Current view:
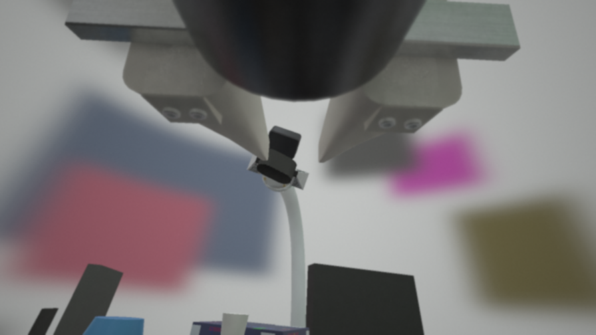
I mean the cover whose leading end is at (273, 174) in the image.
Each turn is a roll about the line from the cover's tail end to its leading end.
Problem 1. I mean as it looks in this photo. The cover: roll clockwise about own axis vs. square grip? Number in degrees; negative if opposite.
13
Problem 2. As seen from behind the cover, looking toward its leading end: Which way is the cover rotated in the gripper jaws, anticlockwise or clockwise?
Anticlockwise
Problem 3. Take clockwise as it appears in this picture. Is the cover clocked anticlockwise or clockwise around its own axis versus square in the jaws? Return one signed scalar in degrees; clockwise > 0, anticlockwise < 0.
13
